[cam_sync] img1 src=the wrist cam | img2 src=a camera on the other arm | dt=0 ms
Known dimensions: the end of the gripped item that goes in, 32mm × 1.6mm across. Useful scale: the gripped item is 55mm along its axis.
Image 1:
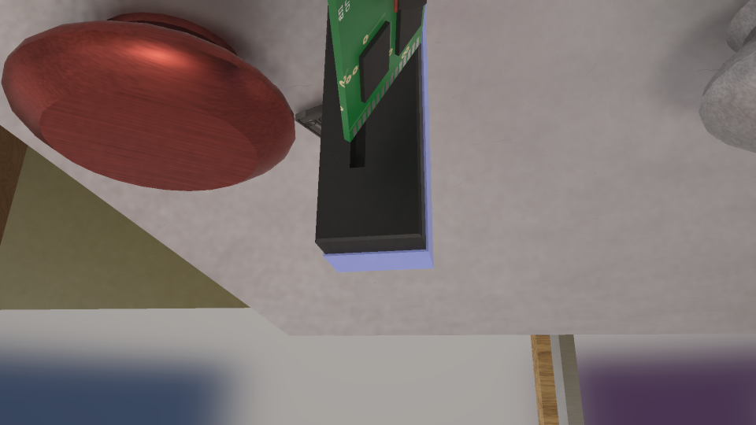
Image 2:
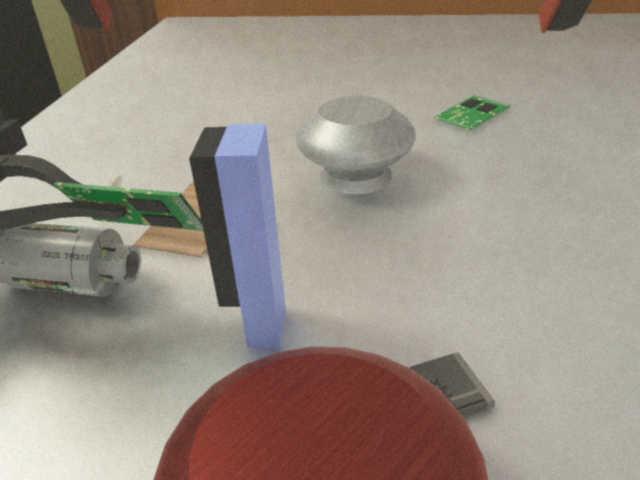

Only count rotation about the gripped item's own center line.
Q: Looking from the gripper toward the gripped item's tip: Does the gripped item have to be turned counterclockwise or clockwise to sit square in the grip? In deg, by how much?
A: counterclockwise, 30.7°
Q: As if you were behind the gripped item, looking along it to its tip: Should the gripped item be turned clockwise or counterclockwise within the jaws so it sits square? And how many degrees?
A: counterclockwise, 30.7°
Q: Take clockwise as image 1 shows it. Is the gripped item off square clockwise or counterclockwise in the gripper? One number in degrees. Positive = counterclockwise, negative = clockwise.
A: -30.7
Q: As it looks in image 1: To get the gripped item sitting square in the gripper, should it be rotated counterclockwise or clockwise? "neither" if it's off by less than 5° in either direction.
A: counterclockwise
